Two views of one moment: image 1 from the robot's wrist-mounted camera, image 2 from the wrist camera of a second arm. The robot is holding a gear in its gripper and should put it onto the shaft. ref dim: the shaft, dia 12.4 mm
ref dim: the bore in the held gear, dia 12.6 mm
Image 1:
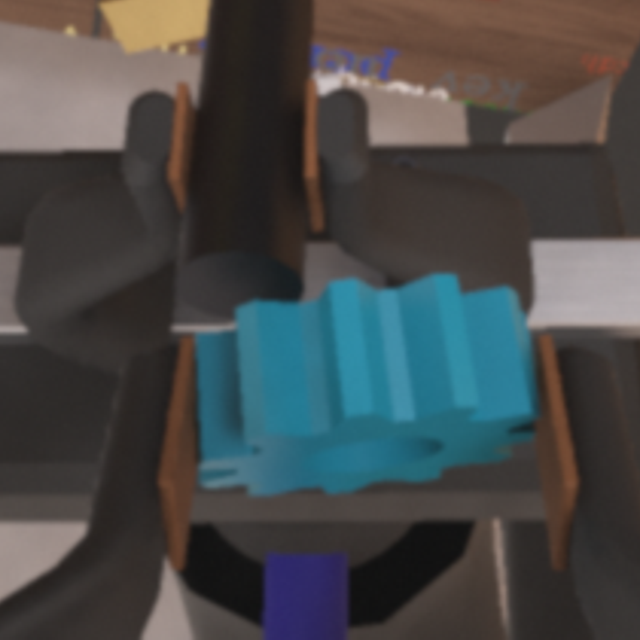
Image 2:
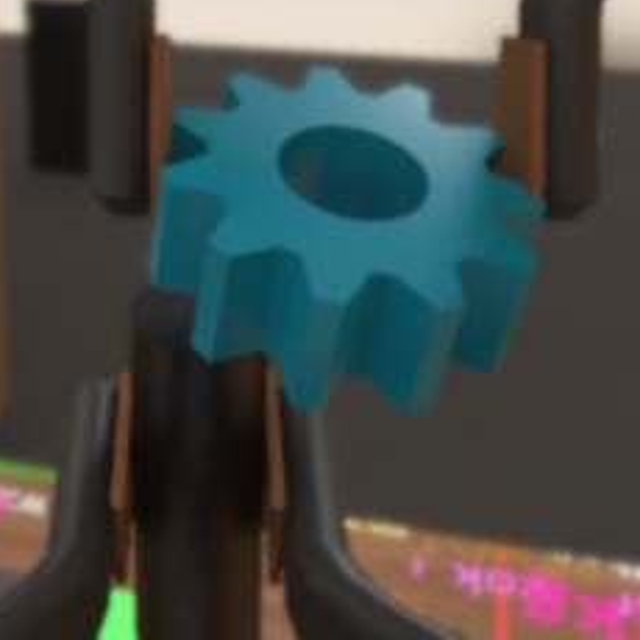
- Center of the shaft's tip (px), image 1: (239, 287)
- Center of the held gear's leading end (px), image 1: (358, 334)
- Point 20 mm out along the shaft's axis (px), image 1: (223, 503)
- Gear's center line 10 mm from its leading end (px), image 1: (372, 447)
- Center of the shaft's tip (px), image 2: (198, 310)
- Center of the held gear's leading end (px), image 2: (329, 268)
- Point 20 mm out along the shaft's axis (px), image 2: (199, 98)
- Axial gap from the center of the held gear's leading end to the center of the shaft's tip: 5 mm
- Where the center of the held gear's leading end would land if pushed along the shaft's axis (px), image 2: (327, 315)
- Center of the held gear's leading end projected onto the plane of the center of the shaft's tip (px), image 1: (358, 289)

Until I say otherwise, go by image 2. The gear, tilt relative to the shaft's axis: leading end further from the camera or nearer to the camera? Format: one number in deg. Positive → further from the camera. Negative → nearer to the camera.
12

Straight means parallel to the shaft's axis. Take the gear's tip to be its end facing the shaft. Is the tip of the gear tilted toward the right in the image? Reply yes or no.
no

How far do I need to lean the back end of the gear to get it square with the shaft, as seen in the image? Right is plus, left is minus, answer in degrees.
-8°

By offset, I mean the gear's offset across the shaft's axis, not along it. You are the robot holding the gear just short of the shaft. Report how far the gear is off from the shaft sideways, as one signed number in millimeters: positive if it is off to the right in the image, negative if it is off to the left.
+11 mm

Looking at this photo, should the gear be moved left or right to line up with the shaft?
It should be moved left.
